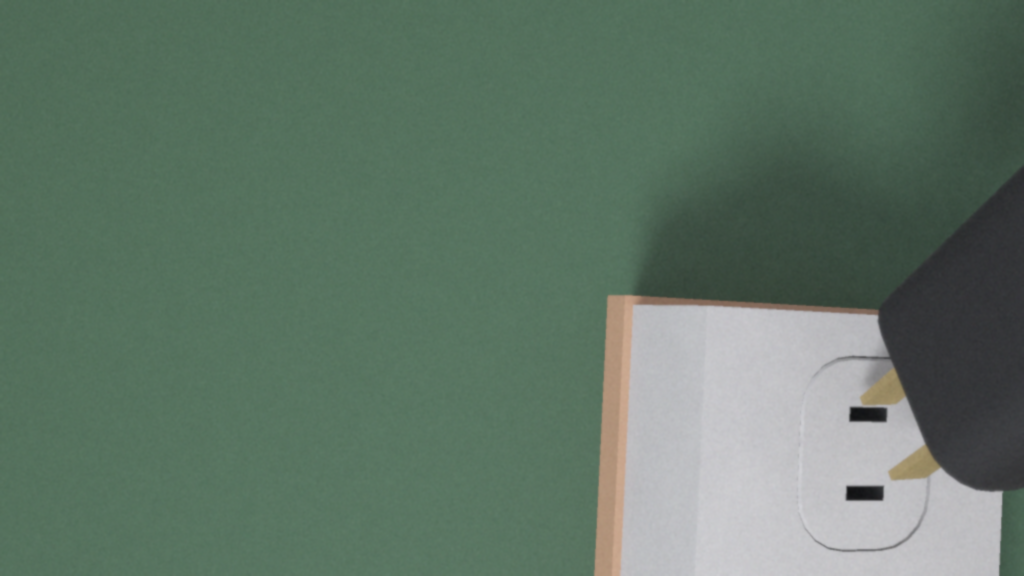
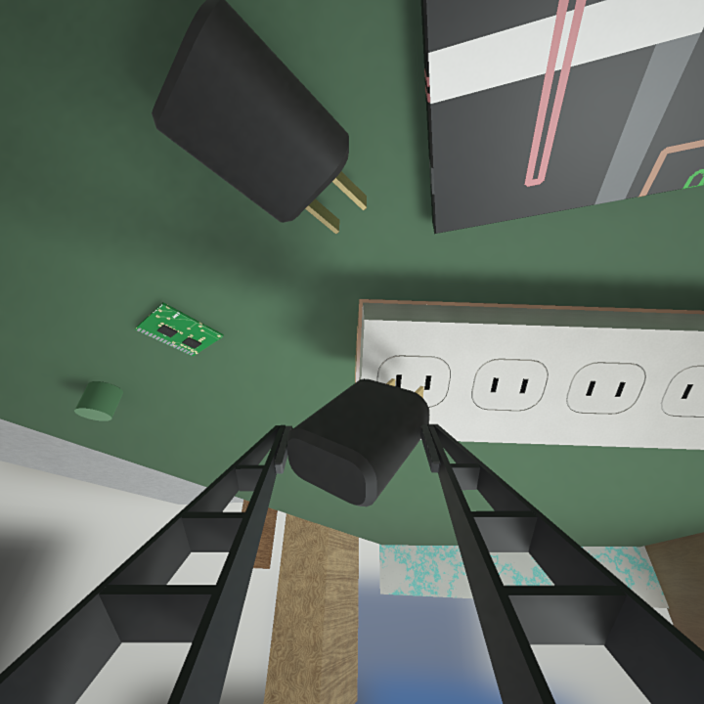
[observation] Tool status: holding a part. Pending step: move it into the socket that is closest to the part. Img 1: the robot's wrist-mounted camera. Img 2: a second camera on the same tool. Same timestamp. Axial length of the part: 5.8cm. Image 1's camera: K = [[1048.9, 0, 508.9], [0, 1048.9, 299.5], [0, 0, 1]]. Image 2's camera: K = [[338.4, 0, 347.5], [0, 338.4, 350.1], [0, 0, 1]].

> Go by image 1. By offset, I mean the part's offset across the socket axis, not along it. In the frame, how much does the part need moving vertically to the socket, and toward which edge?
3.2 mm, toward the bottom edge
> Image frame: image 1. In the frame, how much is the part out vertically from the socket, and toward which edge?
3.2 mm, toward the top edge
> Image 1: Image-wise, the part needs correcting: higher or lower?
Lower
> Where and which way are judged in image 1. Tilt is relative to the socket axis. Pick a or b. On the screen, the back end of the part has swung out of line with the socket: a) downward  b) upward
b
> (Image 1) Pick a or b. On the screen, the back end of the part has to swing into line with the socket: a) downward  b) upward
a
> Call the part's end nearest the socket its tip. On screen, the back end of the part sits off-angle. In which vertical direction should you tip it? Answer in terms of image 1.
Down
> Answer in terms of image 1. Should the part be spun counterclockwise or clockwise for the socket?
Clockwise
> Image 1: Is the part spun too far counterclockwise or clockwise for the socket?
Counterclockwise
